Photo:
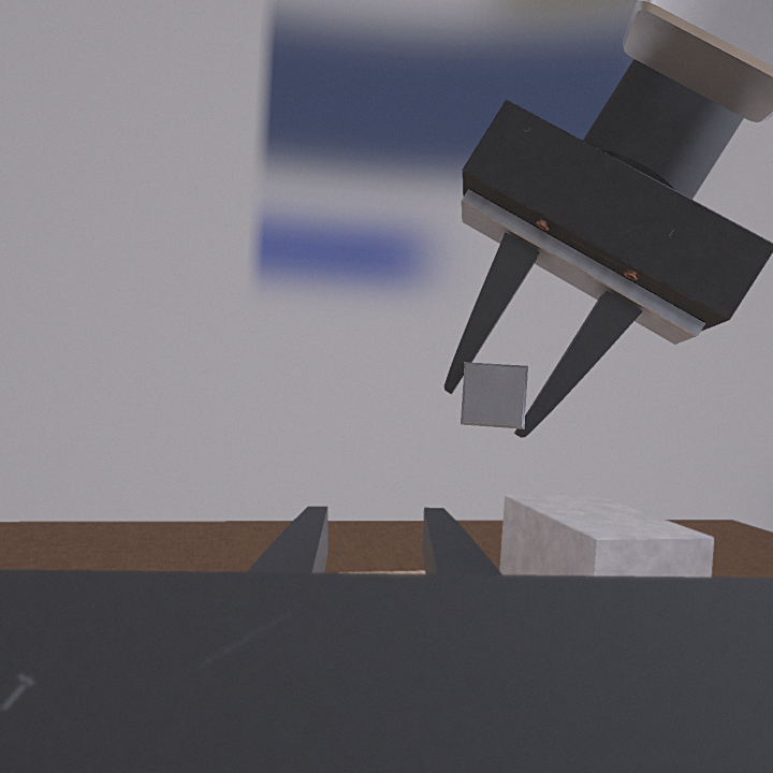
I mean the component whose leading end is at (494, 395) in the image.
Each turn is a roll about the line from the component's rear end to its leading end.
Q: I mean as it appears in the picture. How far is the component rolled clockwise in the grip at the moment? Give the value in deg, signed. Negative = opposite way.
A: -28
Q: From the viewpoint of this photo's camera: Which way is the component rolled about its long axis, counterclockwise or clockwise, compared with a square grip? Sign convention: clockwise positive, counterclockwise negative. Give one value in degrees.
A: -28
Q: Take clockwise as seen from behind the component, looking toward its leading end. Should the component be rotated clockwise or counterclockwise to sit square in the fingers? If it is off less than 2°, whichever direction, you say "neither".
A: Counterclockwise
